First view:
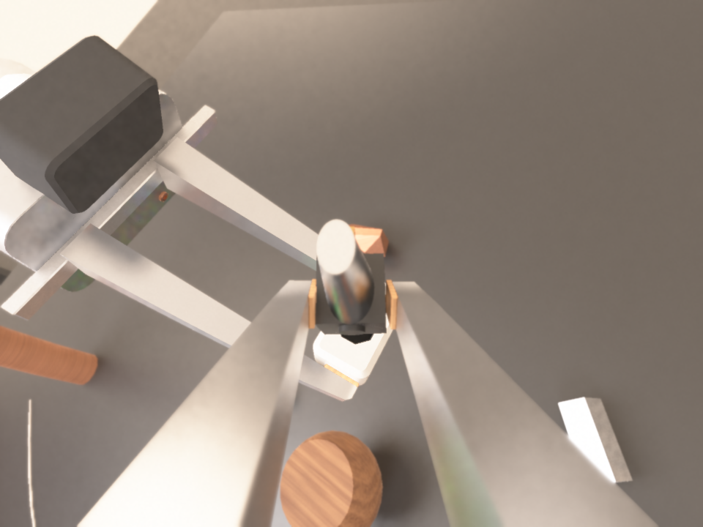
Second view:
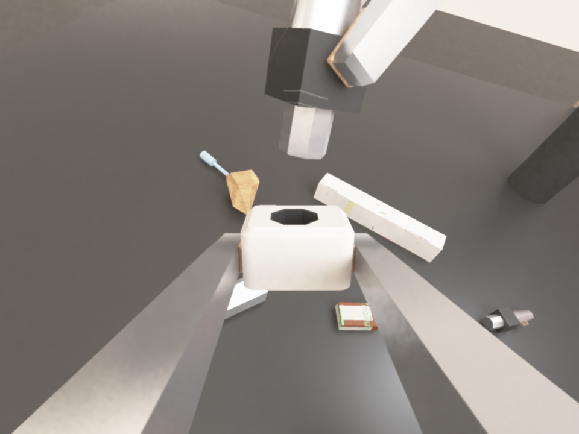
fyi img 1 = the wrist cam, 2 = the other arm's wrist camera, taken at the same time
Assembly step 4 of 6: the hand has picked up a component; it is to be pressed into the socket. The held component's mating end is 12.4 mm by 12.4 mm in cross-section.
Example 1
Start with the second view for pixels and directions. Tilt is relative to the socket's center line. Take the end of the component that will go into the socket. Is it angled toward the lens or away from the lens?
Away from the lens

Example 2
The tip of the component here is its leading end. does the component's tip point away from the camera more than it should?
yes

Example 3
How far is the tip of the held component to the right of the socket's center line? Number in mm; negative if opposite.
2.0

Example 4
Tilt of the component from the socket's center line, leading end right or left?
Left

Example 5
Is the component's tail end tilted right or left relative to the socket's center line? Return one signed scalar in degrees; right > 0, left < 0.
9
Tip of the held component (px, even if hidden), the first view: (358,312)
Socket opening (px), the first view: (357,324)
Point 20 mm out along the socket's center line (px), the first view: (361,306)
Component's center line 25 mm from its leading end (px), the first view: (351,291)
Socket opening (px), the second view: (294,216)
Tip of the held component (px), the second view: (302,152)
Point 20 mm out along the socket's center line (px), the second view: (294,148)
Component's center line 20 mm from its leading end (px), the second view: (316,75)
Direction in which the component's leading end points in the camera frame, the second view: [-0.16, 0.89, 0.42]
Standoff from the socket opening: 19.0 mm
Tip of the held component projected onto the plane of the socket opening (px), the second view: (301,216)
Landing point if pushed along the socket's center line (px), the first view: (354,328)

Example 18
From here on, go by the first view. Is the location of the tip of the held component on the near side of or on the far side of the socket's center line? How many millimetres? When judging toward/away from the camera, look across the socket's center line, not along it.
1.9 mm to the near side

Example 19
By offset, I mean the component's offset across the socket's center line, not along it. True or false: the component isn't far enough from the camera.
True
